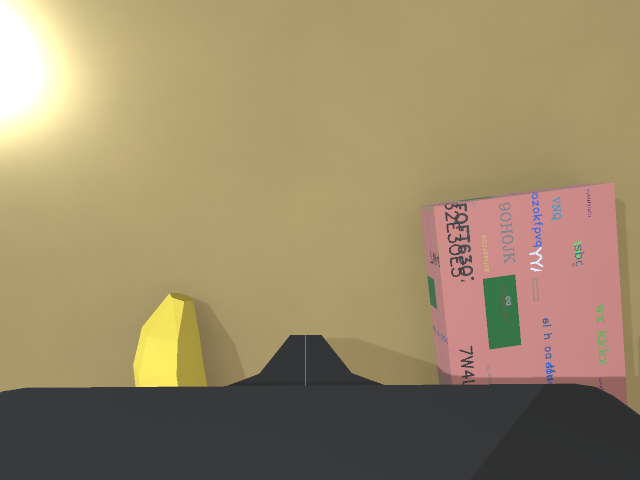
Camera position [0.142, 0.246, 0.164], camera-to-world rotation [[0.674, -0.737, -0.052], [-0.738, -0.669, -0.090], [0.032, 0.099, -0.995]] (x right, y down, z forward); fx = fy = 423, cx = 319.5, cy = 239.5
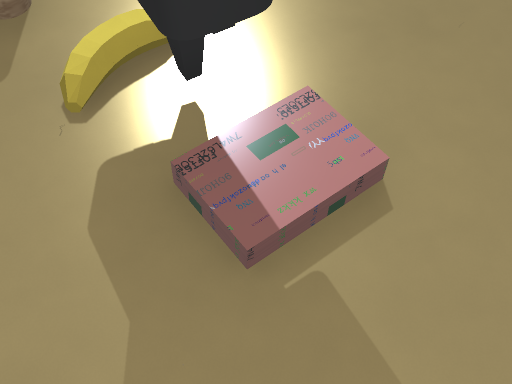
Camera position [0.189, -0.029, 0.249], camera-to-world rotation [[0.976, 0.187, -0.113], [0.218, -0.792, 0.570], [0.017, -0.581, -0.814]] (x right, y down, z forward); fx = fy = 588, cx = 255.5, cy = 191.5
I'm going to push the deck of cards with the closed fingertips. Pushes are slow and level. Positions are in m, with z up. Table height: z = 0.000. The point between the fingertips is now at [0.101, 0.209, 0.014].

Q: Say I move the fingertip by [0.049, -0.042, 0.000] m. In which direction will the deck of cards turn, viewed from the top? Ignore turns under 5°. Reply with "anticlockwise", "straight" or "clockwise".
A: straight
